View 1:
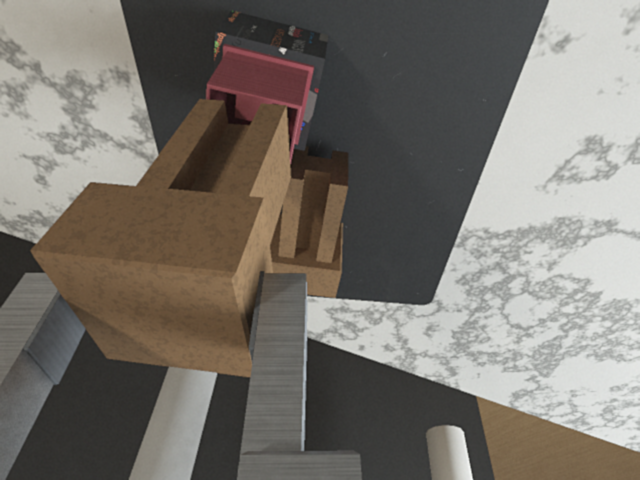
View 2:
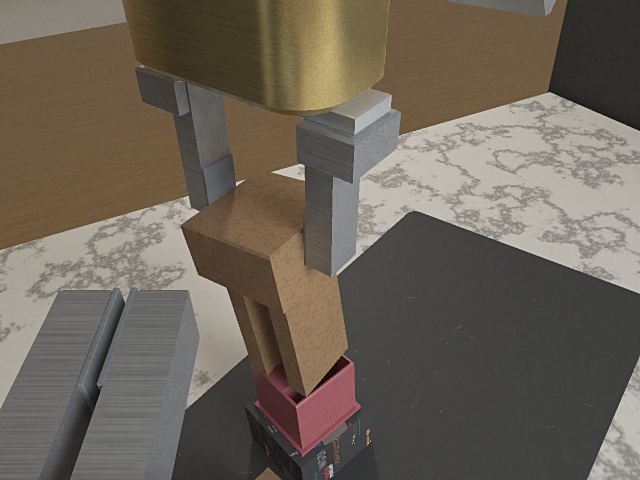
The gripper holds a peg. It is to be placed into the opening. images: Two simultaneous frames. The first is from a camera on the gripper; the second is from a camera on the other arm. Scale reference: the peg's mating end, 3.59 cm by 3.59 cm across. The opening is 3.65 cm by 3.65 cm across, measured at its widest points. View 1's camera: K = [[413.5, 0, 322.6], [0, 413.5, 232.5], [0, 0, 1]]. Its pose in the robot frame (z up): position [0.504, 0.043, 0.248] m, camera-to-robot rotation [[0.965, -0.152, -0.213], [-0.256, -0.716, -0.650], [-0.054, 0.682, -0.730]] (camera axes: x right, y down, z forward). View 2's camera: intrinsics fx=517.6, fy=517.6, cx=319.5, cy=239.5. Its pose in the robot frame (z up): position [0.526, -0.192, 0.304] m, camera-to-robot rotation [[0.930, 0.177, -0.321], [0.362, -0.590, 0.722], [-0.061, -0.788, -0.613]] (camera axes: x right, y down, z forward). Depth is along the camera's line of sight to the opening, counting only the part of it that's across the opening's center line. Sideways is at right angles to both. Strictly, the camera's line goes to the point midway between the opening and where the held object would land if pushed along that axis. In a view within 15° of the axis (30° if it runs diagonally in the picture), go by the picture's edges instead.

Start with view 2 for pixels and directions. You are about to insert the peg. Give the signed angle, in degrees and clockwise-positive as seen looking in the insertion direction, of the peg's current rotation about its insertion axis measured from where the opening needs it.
-12°
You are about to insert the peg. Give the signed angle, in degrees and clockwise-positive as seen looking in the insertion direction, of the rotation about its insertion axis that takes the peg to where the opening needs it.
+12°
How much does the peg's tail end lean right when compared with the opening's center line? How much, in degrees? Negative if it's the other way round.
-4
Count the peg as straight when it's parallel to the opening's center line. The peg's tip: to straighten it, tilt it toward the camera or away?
Away, by 2°.
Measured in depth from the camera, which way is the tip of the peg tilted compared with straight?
Toward the camera
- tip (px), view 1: [248, 140]
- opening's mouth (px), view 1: [250, 137]
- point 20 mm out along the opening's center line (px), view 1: [241, 162]
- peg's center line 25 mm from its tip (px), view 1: [231, 175]
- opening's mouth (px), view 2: [301, 361]
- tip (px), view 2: [300, 357]
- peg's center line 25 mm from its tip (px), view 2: [292, 323]
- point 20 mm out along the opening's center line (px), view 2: [298, 336]
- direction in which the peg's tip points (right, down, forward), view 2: [0.14, 0.80, 0.59]
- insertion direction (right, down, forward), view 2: [0.06, 0.79, 0.61]
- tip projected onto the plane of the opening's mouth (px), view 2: [301, 361]
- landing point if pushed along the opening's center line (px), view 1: [249, 136]
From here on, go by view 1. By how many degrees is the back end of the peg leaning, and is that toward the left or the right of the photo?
4°, toward the left.
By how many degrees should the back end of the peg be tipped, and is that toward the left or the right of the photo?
4°, toward the right.
